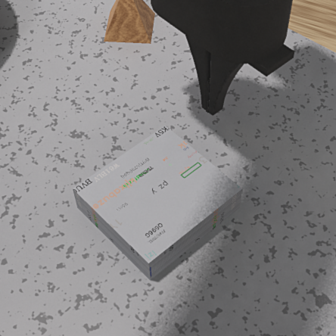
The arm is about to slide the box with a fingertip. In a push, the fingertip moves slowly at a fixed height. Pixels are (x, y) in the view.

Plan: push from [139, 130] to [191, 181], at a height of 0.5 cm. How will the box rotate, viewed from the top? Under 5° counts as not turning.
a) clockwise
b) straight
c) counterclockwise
a
